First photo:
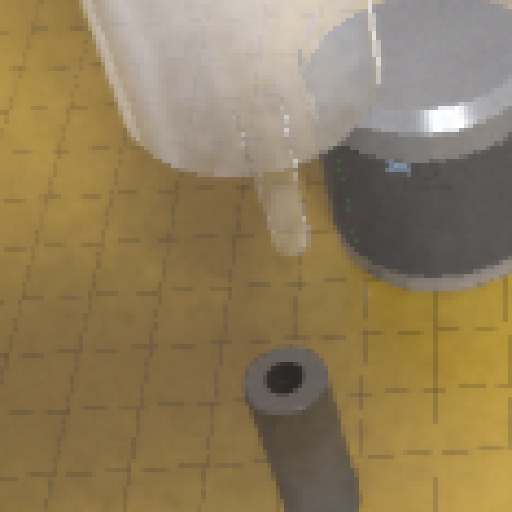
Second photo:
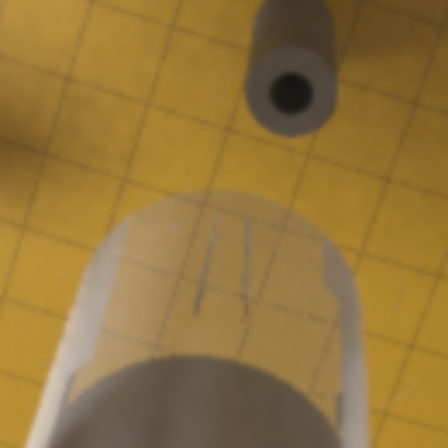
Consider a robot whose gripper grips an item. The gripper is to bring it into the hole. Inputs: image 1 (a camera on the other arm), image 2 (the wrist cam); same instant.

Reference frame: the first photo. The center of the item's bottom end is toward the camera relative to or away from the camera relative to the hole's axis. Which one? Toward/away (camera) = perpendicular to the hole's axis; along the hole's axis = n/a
toward

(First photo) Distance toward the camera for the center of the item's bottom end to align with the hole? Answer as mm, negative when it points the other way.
-4.9

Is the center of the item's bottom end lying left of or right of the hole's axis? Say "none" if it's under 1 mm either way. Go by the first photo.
right

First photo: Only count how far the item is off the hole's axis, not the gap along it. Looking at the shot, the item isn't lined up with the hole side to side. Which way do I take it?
Left
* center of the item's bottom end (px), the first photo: x=292, y=242
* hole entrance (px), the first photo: x=284, y=377
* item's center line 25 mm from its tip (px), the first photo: x=243, y=47
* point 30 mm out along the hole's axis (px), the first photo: x=229, y=199
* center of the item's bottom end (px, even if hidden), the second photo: x=232, y=226
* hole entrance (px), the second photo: x=291, y=93
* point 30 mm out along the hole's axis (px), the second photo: x=287, y=190
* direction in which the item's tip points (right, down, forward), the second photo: [0.01, -0.20, 0.98]
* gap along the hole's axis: 26.9 mm
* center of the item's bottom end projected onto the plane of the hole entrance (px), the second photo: x=243, y=135
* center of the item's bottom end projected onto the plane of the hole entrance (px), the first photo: x=334, y=399
